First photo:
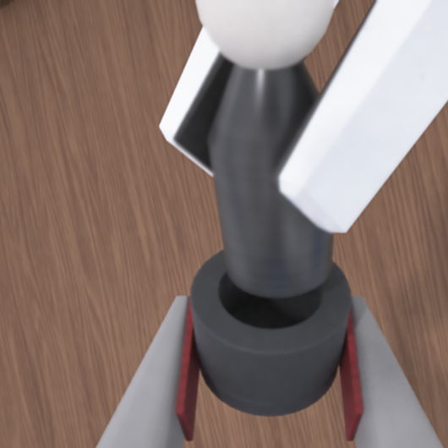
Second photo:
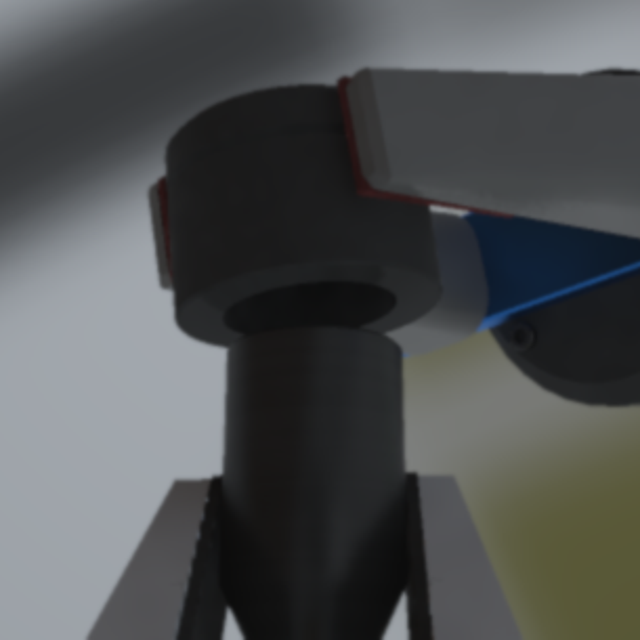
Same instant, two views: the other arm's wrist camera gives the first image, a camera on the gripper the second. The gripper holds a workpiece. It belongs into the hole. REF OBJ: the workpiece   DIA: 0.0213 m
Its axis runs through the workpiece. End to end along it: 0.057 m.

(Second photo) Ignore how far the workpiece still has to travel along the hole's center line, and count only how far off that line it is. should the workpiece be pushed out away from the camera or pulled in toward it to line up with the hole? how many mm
pushed out away from the camera, 2.2 mm
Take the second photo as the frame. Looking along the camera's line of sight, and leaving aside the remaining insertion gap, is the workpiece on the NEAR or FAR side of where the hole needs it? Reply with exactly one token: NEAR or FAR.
NEAR
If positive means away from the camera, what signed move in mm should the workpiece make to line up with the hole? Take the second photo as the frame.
+2.2 mm
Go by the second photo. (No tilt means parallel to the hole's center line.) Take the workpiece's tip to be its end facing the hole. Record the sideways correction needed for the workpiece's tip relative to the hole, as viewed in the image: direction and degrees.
Left, 6°
